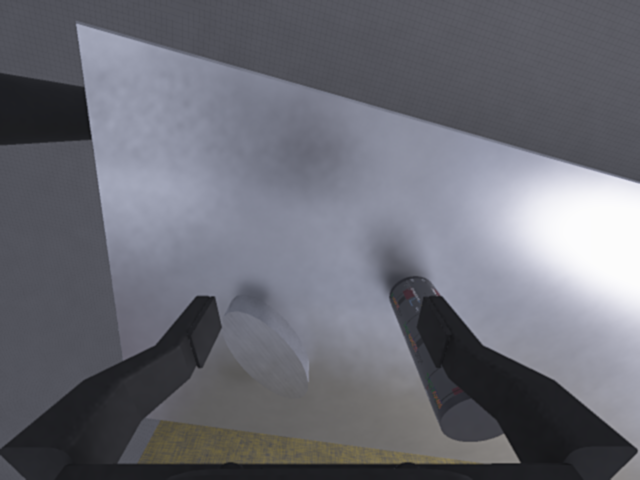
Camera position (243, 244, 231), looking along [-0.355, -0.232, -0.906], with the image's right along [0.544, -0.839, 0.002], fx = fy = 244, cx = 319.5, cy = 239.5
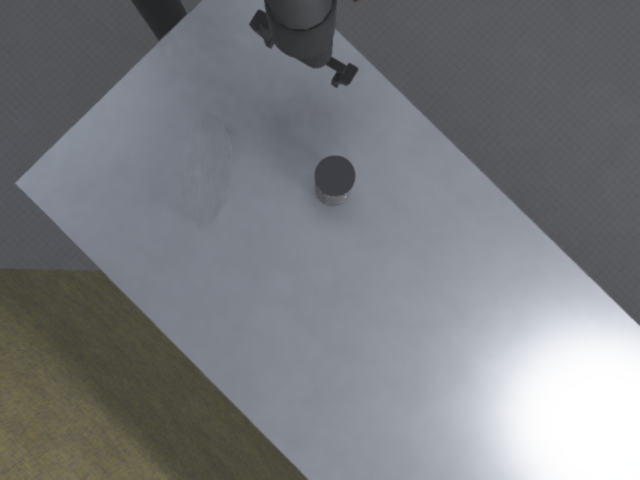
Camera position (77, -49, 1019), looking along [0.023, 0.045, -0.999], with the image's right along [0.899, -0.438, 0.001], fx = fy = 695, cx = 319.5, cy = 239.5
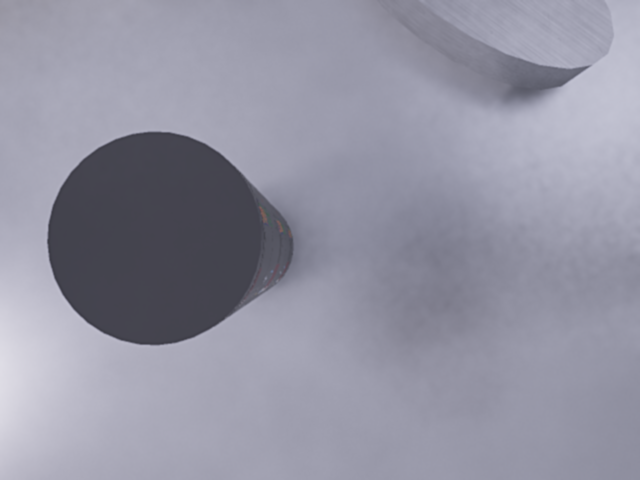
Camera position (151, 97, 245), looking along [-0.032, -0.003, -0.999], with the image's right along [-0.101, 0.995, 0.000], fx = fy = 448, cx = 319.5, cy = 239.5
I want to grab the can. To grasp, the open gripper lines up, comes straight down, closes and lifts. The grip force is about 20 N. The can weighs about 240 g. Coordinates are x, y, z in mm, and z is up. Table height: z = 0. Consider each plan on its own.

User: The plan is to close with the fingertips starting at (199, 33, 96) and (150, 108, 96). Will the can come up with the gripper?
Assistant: No

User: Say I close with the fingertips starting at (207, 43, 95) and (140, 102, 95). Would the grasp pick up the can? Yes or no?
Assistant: No

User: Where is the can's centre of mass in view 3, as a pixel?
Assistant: (216, 244)

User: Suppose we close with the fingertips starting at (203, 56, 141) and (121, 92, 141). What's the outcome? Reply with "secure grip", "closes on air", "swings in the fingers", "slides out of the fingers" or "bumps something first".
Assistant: closes on air

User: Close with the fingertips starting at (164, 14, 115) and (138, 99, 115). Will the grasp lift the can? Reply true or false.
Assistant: true

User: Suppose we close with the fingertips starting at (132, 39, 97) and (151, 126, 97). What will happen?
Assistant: A finger hits the can on the way in.

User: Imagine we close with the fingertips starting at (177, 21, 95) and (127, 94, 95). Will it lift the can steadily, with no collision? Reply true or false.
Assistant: true

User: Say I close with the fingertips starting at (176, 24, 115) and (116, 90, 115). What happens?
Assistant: It's held firmly, and lifts cleanly.

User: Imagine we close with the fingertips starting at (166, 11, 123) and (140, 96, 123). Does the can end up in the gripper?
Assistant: Yes.
